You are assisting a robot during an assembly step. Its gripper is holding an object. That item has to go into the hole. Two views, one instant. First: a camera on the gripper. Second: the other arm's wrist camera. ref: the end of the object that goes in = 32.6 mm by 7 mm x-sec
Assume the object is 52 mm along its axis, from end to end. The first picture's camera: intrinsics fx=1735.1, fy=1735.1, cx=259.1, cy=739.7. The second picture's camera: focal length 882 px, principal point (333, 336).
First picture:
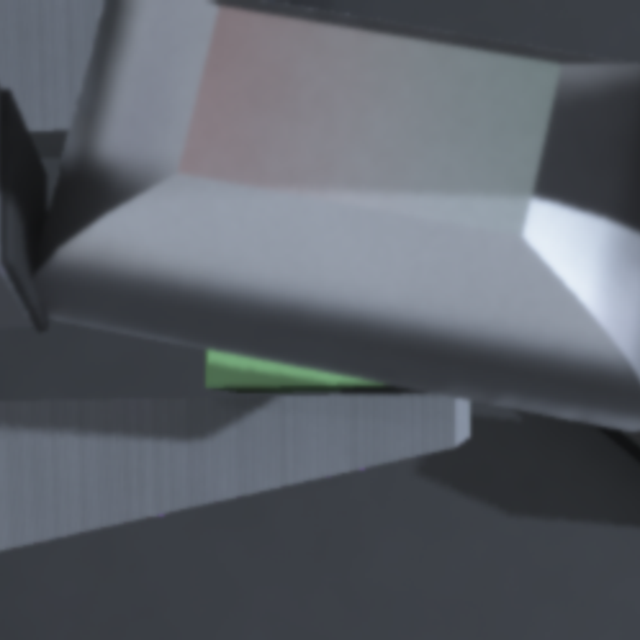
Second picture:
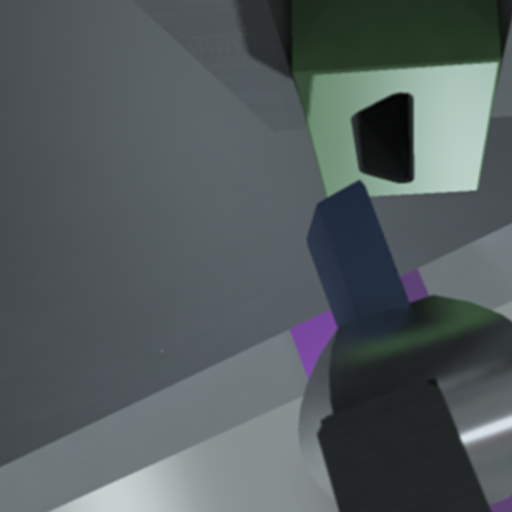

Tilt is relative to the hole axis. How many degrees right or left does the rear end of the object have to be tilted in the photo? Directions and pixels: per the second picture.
18° left.
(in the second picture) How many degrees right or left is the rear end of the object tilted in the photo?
18° right.
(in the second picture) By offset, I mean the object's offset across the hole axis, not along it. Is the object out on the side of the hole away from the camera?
No
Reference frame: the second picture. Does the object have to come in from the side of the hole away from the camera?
No
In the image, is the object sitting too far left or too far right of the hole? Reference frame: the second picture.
Left
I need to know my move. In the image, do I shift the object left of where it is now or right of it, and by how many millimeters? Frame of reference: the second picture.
Right of it, 9.8 mm
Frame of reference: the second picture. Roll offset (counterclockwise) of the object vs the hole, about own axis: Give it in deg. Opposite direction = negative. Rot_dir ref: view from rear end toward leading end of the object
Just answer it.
-11
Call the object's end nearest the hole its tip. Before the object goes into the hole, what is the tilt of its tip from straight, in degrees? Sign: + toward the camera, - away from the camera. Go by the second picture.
+6°
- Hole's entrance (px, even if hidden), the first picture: (409, 274)
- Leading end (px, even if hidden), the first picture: (377, 352)
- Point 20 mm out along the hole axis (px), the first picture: (387, 256)
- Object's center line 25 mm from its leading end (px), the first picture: (373, 258)
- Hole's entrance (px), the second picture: (384, 144)
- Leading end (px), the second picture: (329, 216)
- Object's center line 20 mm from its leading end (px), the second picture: (370, 326)
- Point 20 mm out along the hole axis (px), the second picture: (388, 253)
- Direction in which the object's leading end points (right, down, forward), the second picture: [-0.34, -0.93, 0.13]
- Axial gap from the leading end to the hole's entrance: 13.6 mm
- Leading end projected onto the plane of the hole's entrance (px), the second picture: (327, 142)
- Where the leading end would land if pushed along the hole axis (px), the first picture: (393, 358)
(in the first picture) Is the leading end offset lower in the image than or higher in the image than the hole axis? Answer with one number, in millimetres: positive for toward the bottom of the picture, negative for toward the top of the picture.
+9.7
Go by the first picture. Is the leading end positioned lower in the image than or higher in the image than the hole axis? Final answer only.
Lower
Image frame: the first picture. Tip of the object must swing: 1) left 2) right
2
